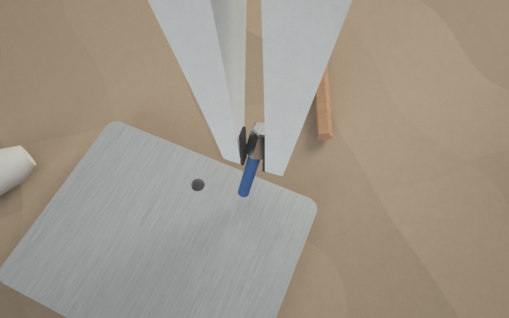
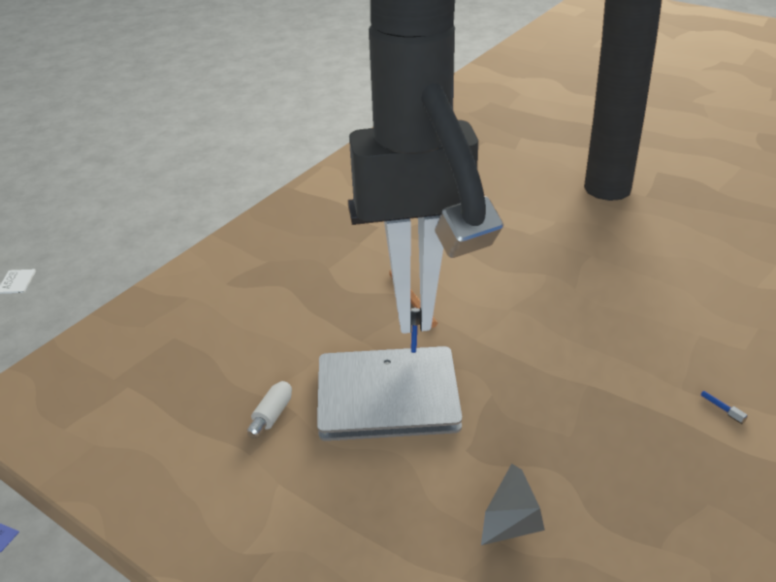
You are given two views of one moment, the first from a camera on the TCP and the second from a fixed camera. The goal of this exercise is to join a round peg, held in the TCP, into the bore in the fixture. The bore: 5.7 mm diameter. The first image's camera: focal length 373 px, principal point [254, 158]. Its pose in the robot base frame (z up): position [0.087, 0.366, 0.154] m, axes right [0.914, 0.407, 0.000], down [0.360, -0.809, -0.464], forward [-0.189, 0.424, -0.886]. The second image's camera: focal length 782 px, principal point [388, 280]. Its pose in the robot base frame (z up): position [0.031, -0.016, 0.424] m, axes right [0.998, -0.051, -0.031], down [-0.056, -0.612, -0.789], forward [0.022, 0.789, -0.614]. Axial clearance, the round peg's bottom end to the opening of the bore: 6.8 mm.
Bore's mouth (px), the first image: [197, 184]
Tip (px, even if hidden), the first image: [243, 193]
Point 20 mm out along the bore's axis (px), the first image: [190, 163]
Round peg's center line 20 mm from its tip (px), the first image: [254, 158]
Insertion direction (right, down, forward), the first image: [0.00, 0.46, 0.89]
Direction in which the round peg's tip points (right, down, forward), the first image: [-0.22, 0.69, 0.69]
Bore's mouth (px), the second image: [387, 362]
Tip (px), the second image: [413, 352]
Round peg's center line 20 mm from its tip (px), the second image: [414, 327]
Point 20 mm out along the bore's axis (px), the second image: [386, 342]
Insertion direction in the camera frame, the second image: [0.03, 0.79, 0.61]
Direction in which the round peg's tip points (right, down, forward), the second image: [-0.03, 0.96, 0.29]
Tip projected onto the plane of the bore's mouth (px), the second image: [413, 359]
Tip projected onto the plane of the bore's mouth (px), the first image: [243, 200]

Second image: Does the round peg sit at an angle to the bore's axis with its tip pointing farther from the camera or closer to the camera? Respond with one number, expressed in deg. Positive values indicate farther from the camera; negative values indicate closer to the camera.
-21

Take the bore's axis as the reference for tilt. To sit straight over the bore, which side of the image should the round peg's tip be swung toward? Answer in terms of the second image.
Right

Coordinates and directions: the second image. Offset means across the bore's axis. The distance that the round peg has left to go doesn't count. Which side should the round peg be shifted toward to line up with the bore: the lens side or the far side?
the lens side

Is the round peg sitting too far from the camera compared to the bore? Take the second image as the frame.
Yes
